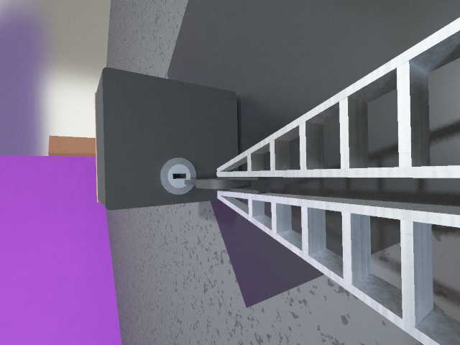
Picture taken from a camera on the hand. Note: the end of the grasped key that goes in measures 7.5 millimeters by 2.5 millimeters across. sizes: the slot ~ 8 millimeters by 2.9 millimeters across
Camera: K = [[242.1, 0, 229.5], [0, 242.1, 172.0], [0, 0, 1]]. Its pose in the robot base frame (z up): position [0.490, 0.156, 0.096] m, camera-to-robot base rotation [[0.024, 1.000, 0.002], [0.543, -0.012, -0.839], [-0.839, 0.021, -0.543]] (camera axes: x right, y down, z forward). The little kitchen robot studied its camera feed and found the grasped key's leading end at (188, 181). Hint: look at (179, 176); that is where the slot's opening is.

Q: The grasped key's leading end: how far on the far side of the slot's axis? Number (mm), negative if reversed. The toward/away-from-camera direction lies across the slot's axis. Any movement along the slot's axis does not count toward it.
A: 3.1
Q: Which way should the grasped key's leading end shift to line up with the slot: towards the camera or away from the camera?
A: Towards
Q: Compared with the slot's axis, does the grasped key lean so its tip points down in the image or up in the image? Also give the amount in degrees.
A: 0°
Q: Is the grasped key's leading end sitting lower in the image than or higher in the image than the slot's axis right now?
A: Lower
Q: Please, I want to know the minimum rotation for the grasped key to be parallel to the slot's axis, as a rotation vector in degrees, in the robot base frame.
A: [2, 0, 0]
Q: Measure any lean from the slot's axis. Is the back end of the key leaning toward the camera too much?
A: No
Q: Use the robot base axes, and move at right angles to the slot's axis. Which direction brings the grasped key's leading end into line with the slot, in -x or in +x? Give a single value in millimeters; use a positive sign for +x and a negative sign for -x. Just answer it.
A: -3.2
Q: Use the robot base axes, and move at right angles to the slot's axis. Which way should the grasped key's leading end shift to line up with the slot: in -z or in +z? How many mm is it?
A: 3.0 mm +z
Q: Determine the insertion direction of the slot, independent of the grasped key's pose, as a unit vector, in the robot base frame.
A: [0.00, -1.00, 0.00]
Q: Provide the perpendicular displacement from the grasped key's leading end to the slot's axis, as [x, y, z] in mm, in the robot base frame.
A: [-3.2, 0.0, 3.0]
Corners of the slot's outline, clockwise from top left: (172, 173), (185, 173), (186, 178), (172, 178)
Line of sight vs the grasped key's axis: 26°
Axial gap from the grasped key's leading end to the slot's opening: 5.5 mm
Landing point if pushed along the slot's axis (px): (184, 181)
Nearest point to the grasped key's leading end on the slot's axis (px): (183, 176)
